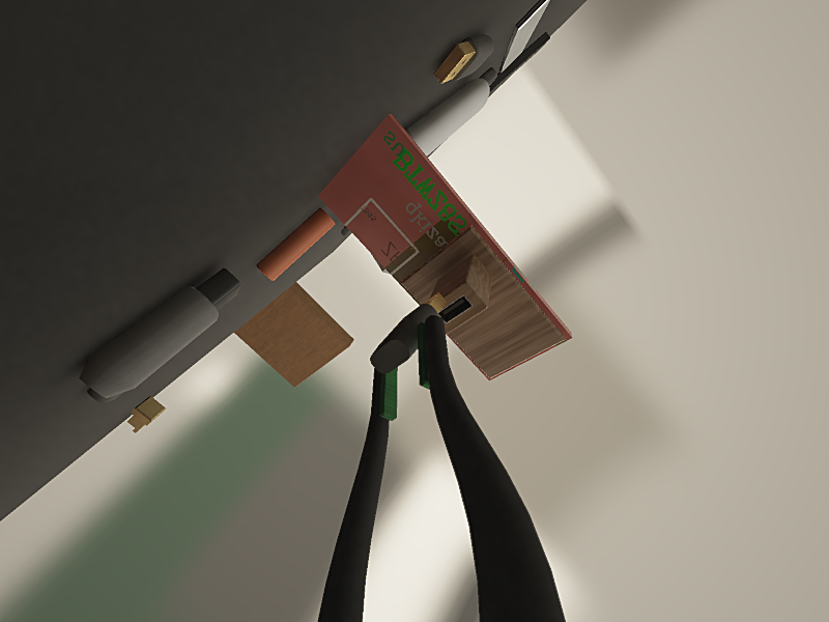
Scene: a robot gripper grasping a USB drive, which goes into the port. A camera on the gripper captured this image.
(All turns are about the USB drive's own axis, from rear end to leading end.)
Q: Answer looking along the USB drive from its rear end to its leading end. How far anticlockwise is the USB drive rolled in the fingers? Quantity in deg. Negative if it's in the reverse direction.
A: -5

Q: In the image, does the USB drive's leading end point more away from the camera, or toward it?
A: Away
